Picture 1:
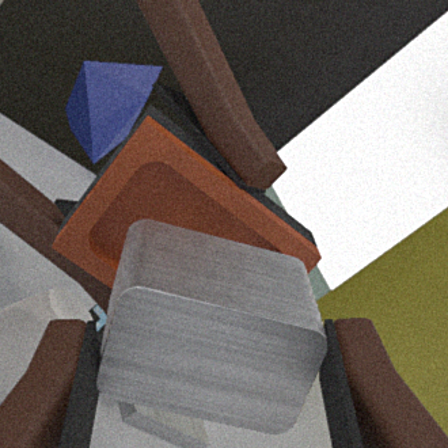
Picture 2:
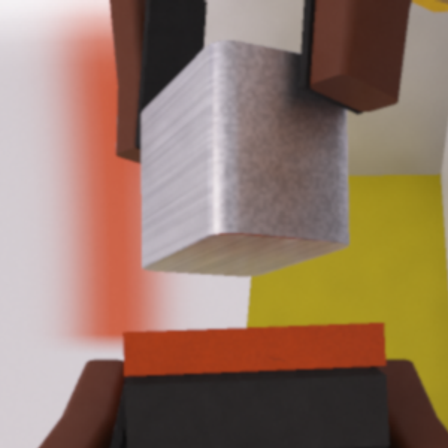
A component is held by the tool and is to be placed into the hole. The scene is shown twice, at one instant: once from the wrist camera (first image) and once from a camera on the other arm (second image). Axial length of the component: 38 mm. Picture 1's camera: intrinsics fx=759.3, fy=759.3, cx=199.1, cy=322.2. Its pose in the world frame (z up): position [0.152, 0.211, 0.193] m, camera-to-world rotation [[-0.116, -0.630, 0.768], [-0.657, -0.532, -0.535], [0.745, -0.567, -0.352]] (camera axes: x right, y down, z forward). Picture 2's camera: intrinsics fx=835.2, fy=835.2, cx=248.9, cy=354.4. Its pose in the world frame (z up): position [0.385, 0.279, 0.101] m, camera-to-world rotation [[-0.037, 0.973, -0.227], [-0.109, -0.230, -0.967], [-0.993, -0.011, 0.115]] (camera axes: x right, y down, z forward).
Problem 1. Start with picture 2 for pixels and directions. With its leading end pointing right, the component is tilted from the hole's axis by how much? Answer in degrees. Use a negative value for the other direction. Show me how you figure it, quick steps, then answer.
Leading end at [238, 258]
30 mm back along its center line: [237, 128]
If it were straight, that would be at [232, 126]
The difference has a component of 4.2 px right
At about 4.39 px/mm, that's 4.2 / 4.39 = 1.0 mm
Its tail end leans asin(1.0 / 30) = 2° that way, so its leading end points left
Final answer: -2
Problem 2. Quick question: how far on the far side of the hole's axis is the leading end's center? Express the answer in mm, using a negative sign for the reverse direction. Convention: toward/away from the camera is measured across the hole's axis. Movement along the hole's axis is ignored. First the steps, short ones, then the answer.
Picture 2: leading end at [238, 258], hole at [245, 334]
Picture 1: leading end at [206, 288], hole at [187, 253]
Let g be the gap along the axis, d the offset away from picture 2's camera, and s the offset to the right in picture 2
s ≈ -0.9 mm
In picture 2 it looks 17.3 mm out along the axis: 1.0 g - 0.04 d = 17.3
In picture 1 it looks 5.3 mm across the axis (right is positive): 0.76 d - 0.65 s = 5.3
Solving: g = 17.5 mm, d = 6.2 mm
Final answer: 6.2
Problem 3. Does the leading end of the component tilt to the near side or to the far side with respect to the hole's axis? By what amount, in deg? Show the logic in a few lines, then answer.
Leading end at [238, 258]
30 mm back along its center line: [237, 128]
If it were straight, that would be at [232, 126]
The difference has a component of 1.5 px to the far side
At about 1.27 px/mm, that's 1.5 / 1.27 = 1.2 mm
Its tail end leans asin(1.2 / 30) = 2° that way, so its leading end points to the near side
Final answer: near side, 2°
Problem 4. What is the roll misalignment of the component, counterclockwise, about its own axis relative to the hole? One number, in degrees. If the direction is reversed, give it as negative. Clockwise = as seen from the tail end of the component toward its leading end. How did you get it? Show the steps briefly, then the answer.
Across its leading end, its midline runs from [171, 253] to [299, 263]
Matched to the hole, that would run from [167, 258] to [308, 258]
So it's rolled about 22° counterclockwise
Final answer: 22
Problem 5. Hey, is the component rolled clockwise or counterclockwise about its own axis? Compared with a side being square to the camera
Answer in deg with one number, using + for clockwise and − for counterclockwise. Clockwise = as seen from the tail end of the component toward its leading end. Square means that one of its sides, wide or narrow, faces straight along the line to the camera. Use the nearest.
-25
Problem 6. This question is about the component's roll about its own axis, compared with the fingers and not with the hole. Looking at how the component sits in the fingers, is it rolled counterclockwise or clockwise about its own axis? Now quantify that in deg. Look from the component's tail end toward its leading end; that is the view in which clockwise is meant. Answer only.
clockwise, 17°
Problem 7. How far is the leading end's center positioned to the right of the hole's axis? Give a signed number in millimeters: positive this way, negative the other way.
-0.9
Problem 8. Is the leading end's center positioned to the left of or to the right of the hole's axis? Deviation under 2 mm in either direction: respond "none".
none
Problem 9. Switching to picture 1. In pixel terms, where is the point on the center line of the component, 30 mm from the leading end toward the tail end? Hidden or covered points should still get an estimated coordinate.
[209, 346]
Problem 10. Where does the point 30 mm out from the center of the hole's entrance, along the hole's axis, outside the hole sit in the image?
[187, 297]
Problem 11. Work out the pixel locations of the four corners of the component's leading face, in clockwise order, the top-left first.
[132, 214], [311, 261], [273, 355], [105, 315]
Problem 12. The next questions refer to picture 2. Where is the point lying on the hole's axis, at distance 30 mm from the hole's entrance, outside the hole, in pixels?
[239, 198]
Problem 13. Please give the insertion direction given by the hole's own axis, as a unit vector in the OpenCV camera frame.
[0.04, 1.00, -0.02]
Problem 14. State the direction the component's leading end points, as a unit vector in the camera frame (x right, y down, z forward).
[0.01, 1.00, -0.06]
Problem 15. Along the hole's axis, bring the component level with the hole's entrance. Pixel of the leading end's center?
[241, 336]
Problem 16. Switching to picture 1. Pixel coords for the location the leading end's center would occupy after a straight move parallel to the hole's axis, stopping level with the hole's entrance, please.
[205, 263]
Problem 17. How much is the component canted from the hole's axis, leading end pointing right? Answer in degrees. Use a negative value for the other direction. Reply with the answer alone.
0
